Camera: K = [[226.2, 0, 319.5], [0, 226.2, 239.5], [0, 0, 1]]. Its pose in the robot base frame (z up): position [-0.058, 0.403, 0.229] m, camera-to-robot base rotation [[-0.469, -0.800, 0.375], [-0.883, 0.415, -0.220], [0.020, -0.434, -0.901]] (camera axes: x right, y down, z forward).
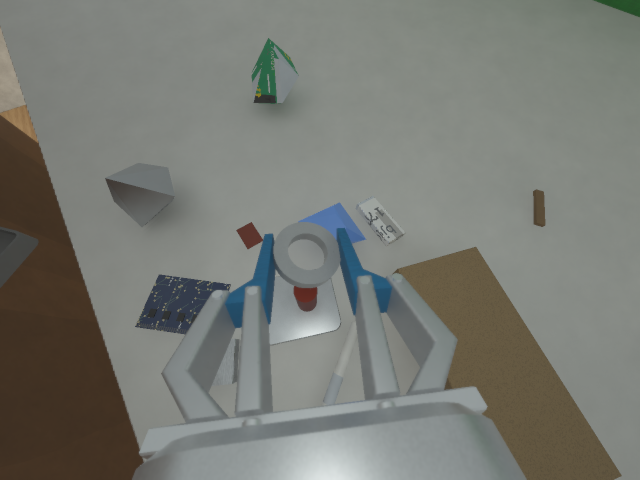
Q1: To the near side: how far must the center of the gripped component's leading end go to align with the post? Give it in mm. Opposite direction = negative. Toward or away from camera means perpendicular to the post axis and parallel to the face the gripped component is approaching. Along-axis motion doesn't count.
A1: 11

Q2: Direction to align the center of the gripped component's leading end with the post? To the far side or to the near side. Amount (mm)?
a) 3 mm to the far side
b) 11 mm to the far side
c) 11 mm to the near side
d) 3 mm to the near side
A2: c

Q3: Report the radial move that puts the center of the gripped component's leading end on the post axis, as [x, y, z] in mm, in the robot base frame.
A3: [-9.1, 6.6, 0.0]

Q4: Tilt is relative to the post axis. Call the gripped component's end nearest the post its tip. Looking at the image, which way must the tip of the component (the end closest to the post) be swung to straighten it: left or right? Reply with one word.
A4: right

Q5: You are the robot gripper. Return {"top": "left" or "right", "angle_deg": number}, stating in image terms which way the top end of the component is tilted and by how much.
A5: {"top": "right", "angle_deg": 14}

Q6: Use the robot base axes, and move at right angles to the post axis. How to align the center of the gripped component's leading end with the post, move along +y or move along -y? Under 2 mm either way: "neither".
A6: +y

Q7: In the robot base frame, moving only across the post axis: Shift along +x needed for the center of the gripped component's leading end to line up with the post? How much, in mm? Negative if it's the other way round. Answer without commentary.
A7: -9

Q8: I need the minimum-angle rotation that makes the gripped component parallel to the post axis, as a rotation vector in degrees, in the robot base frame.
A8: [-13, 3, 0]
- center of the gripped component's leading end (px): [305, 256]
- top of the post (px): [305, 290]
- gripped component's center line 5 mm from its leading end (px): [307, 253]
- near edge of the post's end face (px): [306, 302]
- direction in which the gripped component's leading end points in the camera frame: [-0.25, 0.47, 0.85]
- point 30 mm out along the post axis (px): [303, 279]

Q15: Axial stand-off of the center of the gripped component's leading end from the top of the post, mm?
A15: Unclear when looking along the axis: probably 40 to 59 mm. A look from the side would settle it.
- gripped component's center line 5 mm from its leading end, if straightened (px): [305, 253]
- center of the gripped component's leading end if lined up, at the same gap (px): [302, 273]
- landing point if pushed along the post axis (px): [307, 276]
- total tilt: 14°
